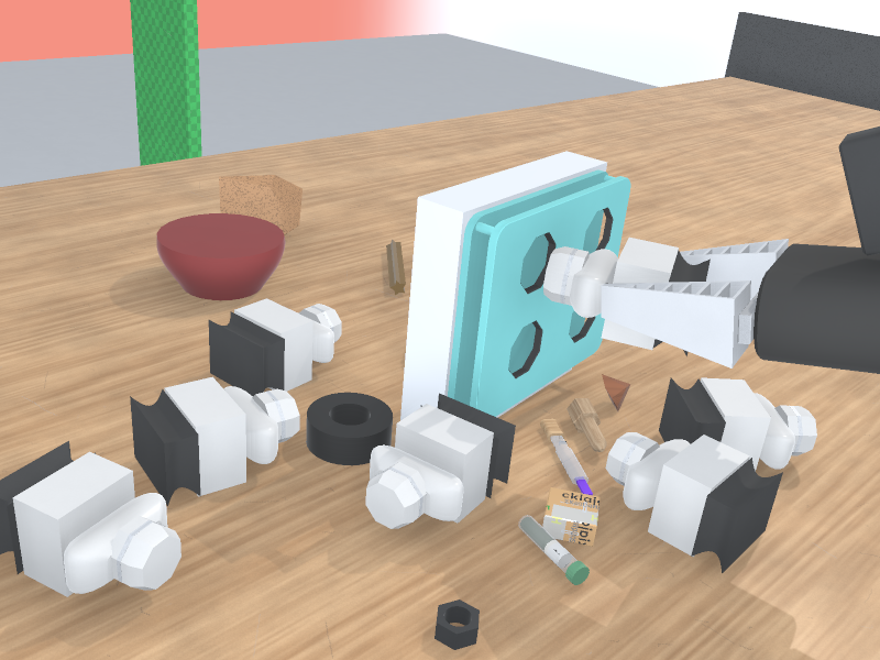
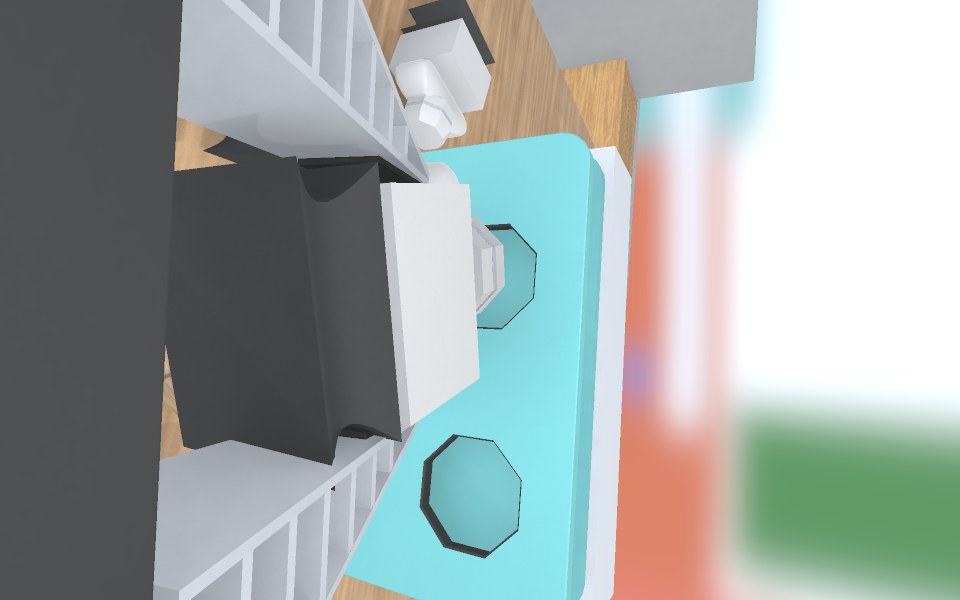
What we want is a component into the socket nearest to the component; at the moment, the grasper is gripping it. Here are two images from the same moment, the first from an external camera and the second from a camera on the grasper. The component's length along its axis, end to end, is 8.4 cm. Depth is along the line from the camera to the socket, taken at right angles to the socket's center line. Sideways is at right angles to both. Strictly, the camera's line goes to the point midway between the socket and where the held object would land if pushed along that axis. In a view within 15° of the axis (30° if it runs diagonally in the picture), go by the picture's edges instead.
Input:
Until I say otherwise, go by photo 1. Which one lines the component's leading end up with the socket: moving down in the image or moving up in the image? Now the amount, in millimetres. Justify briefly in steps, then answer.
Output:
Leading end at (549, 271), socket at (538, 263)
Gap along the axis ≈ 9.1 mm
Pushed straight in, it lands at (535, 266)
Its miss has a component of 4.4 px down in the image
Scale that way ≈ 1.77 px/mm
Offset = 4.4 / 1.77 = 2.5 mm
Final answer: 2.5 mm up
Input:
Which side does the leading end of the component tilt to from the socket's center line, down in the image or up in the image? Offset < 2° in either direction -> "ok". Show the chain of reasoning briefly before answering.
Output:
Leading end at (549, 271)
20 mm back along its center line: (583, 279)
If it were straight, that would be at (579, 282)
The difference has a component of 4.4 px up in the image
At about 1.81 px/mm, that's 4.4 / 1.81 = 2.4 mm
Its rear end leans asin(2.4 / 20) = 7° that way, so its leading end points down in the image
Final answer: Down
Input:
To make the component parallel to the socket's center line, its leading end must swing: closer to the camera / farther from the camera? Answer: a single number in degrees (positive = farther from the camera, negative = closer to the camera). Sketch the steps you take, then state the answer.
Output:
Leading end at (549, 271)
20 mm back along its center line: (583, 279)
If it were straight, that would be at (579, 282)
The difference has a component of 4.7 px farther from the camera
At about 0.76 px/mm, that's 4.7 / 0.76 = 6.2 mm
Its rear end leans asin(6.2 / 20) = 18° that way, so its leading end points closer to the camera
Final answer: 18
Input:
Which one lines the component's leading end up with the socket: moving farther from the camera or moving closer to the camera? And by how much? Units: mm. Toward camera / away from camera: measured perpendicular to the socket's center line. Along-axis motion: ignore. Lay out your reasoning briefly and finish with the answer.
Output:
Photo 1: leading end at (549, 271), socket at (538, 263)
Photo 2: leading end at (469, 262), socket at (485, 276)
Let g be the gap along the axis, d the offset away from photo 1's camera, and s the offset downward in photo 1
s ≈ 2.5 mm
In photo 1 it looks 7.3 mm out along the axis: 0.89 g + 0.46 d = 7.3
In photo 2 it looks -1.7 mm across the axis (down is positive): 1.0 d - 0.05 s = -1.7
Solving: g = 9.0 mm, d = -1.6 mm
Final answer: 1.6 mm farther
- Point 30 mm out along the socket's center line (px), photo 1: (583, 279)
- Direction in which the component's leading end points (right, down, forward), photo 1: [-0.94, -0.23, 0.24]
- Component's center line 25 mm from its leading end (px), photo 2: (424, 274)
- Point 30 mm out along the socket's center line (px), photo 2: (438, 255)
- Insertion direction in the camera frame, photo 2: [0.45, 0.15, 0.88]
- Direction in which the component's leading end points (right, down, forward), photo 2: [0.46, -0.19, 0.87]
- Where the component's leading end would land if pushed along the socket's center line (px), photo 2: (482, 268)
